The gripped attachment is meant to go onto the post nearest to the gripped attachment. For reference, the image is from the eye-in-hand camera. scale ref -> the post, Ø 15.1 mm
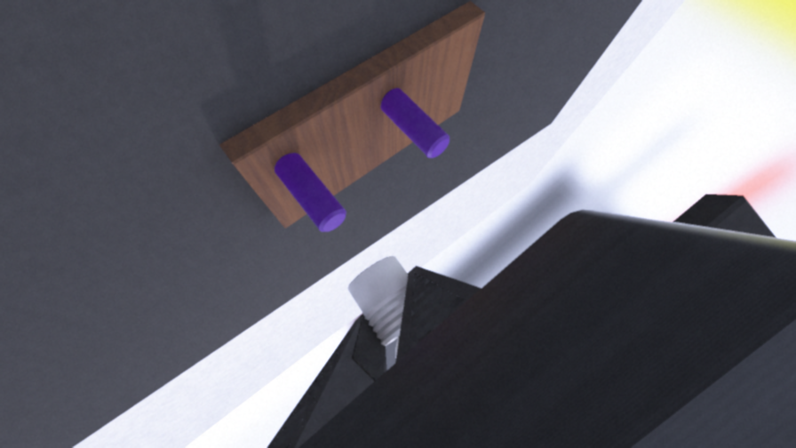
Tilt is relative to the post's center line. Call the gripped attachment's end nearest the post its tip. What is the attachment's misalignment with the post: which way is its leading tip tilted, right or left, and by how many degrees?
Right, 4 degrees
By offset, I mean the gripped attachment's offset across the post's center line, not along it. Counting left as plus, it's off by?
0.9 mm
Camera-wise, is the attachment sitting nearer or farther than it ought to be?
nearer
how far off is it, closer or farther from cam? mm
closer, 4.1 mm
